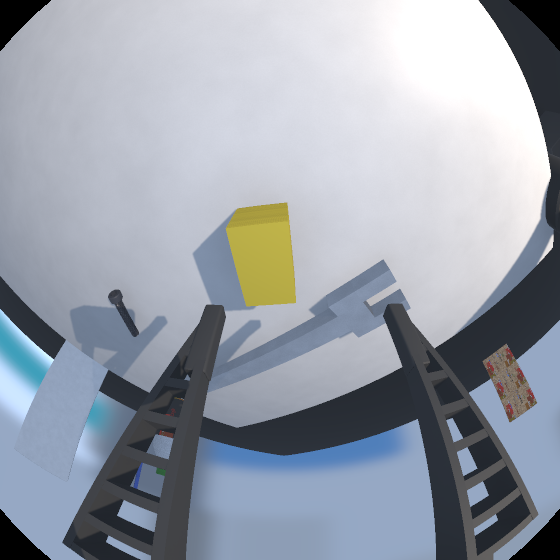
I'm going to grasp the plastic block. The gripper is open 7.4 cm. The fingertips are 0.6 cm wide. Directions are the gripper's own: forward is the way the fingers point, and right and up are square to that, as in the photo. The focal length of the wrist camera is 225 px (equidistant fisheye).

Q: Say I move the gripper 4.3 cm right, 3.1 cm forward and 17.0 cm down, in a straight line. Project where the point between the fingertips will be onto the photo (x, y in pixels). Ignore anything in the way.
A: (331, 397)

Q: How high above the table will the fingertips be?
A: 4.2 cm

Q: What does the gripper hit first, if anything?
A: Nothing
